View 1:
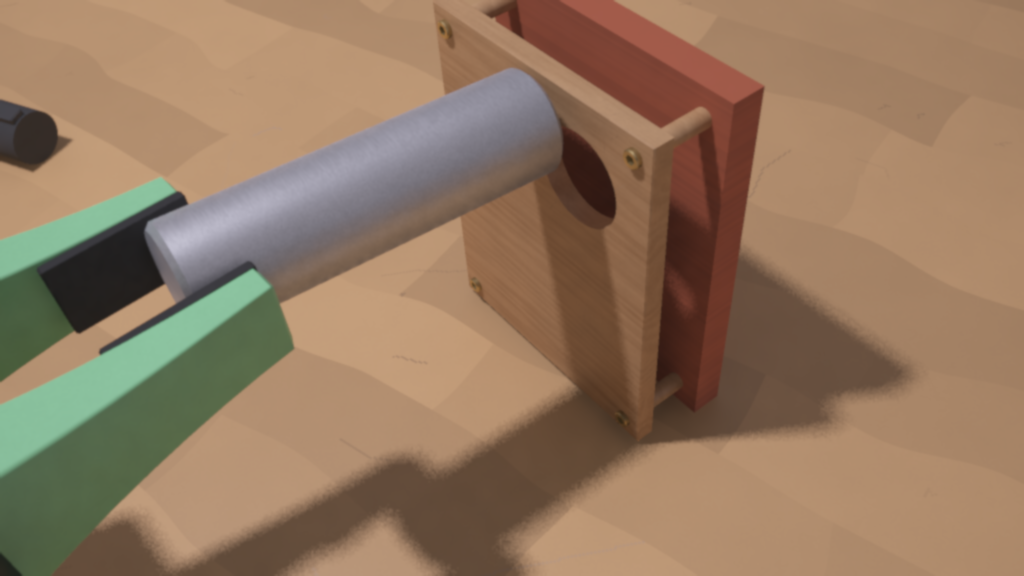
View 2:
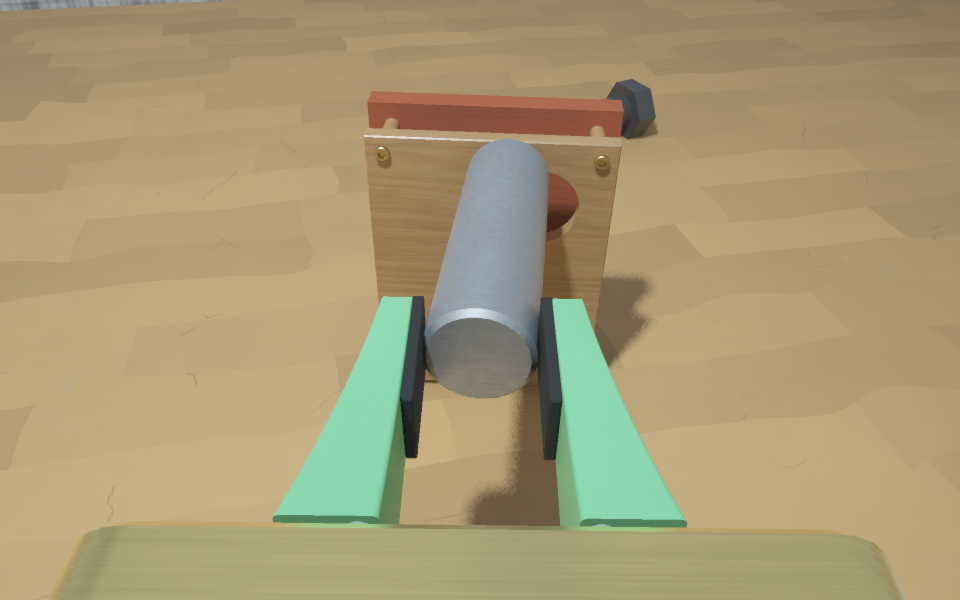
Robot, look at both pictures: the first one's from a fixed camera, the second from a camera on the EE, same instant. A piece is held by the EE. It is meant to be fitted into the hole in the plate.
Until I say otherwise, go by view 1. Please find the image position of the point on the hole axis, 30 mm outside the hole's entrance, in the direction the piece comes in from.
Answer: (474, 238)
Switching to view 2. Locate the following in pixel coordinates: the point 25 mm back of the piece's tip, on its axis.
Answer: (501, 216)
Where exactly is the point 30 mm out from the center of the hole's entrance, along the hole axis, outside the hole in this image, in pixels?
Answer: (538, 261)
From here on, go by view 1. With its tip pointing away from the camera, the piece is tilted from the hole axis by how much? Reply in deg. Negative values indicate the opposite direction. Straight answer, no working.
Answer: -0.9
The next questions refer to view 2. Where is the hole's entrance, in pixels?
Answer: (538, 208)
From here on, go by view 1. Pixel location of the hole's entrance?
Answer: (578, 178)
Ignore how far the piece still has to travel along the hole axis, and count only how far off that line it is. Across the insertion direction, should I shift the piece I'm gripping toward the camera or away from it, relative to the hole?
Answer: I should shift it away from the camera.
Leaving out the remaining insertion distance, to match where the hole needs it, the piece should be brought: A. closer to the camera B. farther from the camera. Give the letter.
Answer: B
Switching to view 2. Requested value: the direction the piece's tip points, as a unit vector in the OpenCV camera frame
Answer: [0.10, -0.59, 0.80]
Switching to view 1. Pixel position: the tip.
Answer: (533, 119)
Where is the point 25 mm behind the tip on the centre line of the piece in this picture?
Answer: (439, 162)
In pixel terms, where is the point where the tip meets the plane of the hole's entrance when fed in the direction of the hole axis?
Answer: (548, 111)
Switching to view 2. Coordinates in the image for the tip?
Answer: (508, 175)
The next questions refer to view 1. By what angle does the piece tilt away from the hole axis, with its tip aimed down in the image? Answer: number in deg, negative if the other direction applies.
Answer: 3.1
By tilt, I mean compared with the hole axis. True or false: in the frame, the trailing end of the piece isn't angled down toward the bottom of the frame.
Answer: True
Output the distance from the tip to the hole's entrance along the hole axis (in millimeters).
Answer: 4.6
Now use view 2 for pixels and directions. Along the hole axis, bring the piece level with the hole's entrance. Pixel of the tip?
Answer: (508, 168)
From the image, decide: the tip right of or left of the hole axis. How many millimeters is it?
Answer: 9.4 mm left
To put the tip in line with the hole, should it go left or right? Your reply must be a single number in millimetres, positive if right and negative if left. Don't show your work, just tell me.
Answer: 9.4
